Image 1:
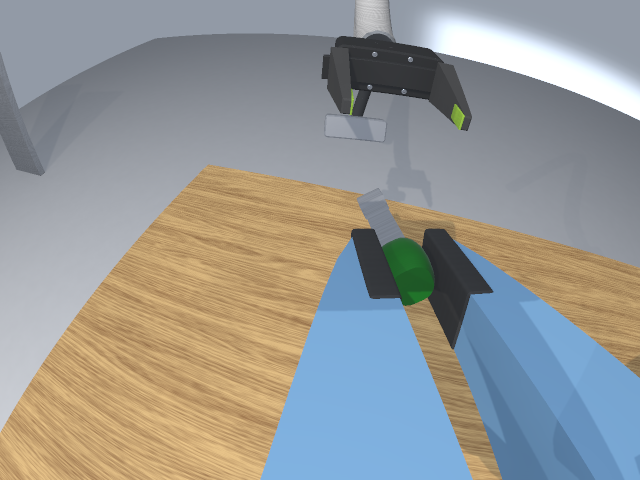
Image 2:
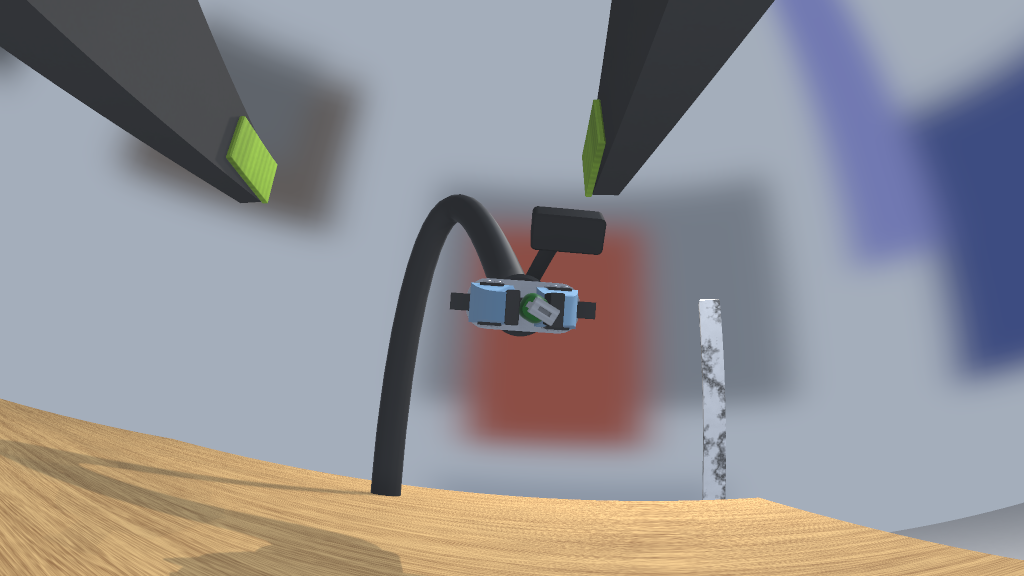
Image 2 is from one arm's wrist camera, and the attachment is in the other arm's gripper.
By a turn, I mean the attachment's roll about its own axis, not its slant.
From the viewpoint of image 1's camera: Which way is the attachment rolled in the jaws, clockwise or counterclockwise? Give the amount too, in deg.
28° counterclockwise

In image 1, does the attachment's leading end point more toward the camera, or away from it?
Away

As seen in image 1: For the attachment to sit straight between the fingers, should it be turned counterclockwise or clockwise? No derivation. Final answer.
Clockwise

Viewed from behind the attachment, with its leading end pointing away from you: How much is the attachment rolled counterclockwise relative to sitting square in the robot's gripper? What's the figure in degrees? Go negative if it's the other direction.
28

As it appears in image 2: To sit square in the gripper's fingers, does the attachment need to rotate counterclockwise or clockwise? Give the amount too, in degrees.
28° counterclockwise
